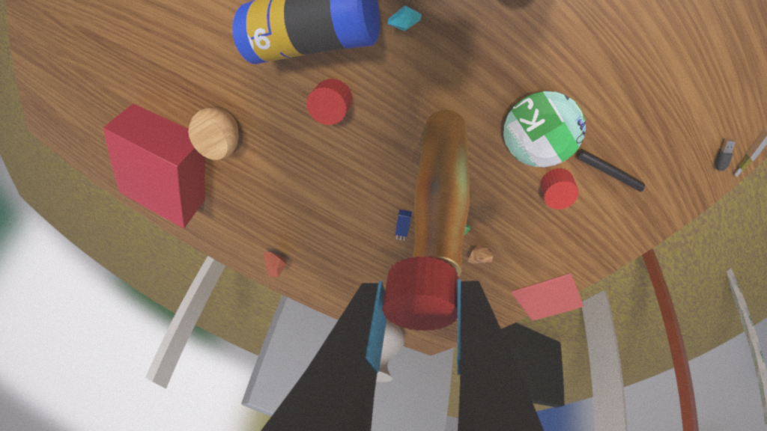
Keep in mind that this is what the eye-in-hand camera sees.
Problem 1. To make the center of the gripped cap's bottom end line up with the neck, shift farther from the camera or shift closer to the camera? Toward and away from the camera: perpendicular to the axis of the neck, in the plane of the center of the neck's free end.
farther
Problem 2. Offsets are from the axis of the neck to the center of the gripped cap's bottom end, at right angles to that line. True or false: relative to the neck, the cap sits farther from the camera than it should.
False
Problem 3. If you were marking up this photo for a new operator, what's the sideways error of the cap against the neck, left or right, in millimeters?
Left, 5.1 mm
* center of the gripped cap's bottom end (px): (423, 278)
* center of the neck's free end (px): (435, 272)
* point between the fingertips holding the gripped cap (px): (421, 291)
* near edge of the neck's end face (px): (437, 257)
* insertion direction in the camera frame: [0.18, -0.70, 0.69]
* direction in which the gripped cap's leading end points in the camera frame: [0.13, -0.69, 0.71]
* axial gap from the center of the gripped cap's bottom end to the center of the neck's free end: 6.5 mm
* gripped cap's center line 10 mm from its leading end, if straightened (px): (420, 299)
